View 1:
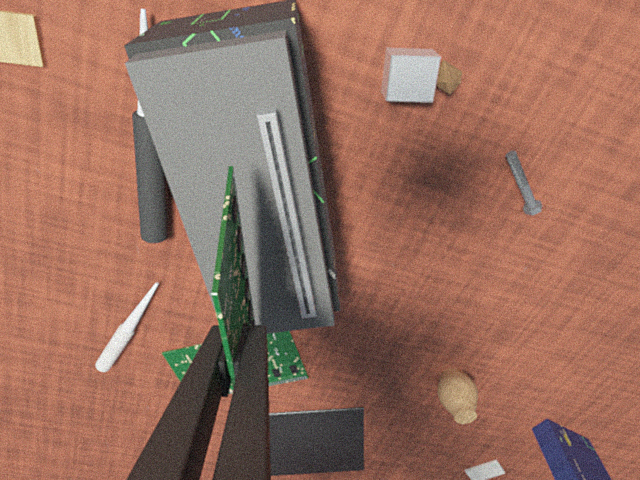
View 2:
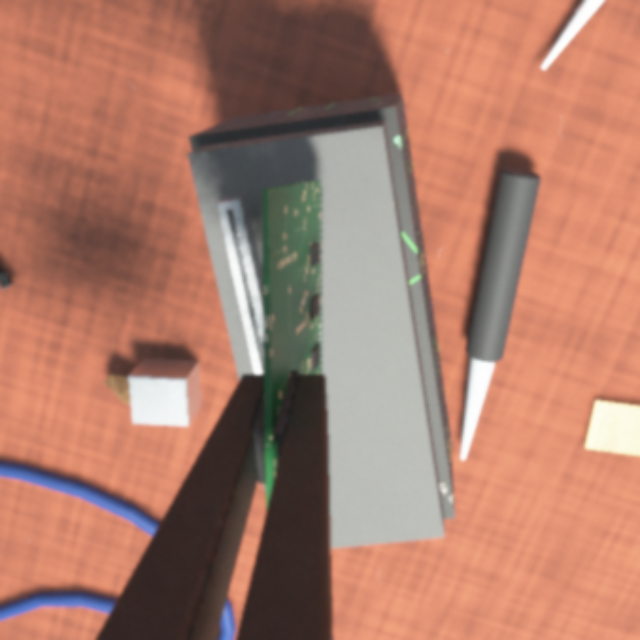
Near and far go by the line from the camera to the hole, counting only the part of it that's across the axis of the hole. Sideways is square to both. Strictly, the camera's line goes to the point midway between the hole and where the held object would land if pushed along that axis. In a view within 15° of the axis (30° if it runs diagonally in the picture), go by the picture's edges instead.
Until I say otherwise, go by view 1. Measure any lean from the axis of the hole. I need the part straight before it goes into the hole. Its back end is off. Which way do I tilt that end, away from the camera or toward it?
Toward the camera.

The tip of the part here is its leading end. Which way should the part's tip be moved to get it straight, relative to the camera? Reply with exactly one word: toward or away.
away

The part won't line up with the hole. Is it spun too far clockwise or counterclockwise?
It's spun 8° too far clockwise.

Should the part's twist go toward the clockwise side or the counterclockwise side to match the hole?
counterclockwise

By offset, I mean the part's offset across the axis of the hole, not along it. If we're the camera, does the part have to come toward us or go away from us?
toward us

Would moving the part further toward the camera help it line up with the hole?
Yes

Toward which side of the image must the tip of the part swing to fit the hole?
Right

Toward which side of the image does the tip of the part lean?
Left

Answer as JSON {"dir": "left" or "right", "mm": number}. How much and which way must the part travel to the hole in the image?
{"dir": "right", "mm": 17.8}

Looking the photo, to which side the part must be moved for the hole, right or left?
Right

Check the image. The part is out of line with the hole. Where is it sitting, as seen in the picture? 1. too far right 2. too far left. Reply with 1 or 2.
2
